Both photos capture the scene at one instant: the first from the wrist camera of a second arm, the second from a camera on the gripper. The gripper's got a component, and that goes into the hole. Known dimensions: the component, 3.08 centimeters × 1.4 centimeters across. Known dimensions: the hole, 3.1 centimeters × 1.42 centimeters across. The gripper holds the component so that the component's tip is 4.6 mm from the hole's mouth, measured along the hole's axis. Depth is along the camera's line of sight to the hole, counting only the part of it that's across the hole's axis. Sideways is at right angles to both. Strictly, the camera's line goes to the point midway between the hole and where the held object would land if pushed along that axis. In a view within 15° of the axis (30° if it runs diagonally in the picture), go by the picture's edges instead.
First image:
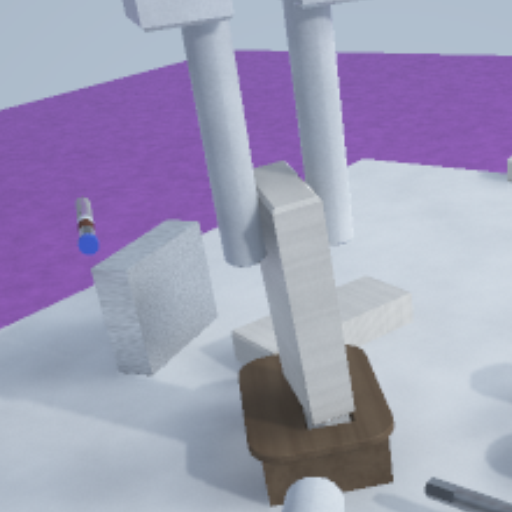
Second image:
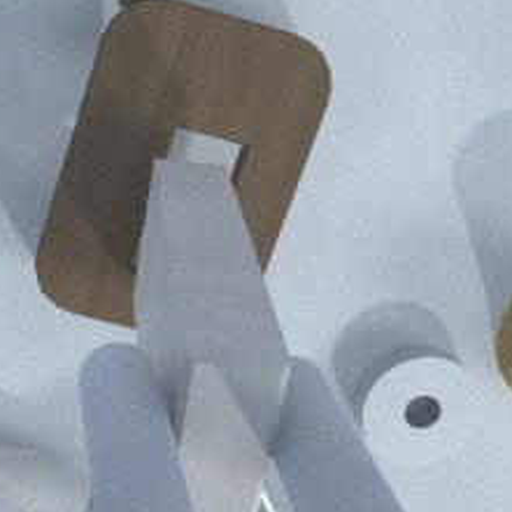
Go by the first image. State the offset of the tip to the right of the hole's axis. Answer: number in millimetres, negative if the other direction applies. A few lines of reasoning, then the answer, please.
Tip at (318, 394), hole at (322, 400)
Gap along the axis ≈ 4.6 mm
Pushed straight in, it lands at (320, 406)
Its miss has a component of 3.6 px left
Scale that way ≈ 3.0 px/mm
Offset = 3.6 / 3.0 = 1.2 mm
Final answer: -1.2
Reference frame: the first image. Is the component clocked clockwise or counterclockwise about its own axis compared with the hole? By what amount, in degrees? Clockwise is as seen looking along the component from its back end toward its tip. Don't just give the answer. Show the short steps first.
Across its tip, its midline runs from (302, 400) to (334, 389)
Matched to the hole, that would run from (301, 398) to (335, 390)
So it's rolled about 11° counterclockwise
Final answer: counterclockwise, 11°
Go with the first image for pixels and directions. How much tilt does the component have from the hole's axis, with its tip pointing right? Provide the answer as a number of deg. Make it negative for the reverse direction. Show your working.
Tip at (318, 394)
50 mm back along its center line: (293, 261)
If it were straight, that would be at (298, 251)
The difference has a component of 5.8 px left
At about 3.38 px/mm, that's 5.8 / 3.38 = 1.7 mm
Its back end leans asin(1.7 / 50) = 2° that way, so its tip points right
Final answer: 2
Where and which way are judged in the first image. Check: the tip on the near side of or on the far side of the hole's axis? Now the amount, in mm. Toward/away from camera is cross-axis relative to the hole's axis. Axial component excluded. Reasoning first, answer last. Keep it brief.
The first image: tip at (318, 394), hole at (322, 400)
The second image: tip at (177, 231), hole at (187, 208)
Let g be the gap along the axis, d the offset away from the first image's camera, and s the offset to the right in the first image
s ≈ -1.2 mm
In the first image it looks 2.0 mm out along the axis: 0.86 g + 0.51 d = 2.0
In the second image it looks -3.8 mm across the axis (right is positive): 0.79 d + 0.62 s = -3.8
Solving: g = 4.6 mm, d = -3.9 mm
Final answer: near side, 3.9 mm
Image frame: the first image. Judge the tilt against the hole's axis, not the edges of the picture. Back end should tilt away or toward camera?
away
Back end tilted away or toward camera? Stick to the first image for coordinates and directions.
toward
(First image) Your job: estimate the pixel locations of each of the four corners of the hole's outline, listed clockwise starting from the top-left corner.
(296, 382), (336, 375), (351, 419), (308, 427)
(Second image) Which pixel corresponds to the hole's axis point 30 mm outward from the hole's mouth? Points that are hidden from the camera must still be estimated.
(216, 257)
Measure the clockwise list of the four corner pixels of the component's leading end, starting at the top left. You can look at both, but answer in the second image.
(159, 162), (218, 168), (195, 296), (139, 290)
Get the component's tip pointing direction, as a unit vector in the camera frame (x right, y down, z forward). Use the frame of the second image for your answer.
[0.07, -0.39, 0.92]
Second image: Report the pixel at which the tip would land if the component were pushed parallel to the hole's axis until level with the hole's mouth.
(174, 224)
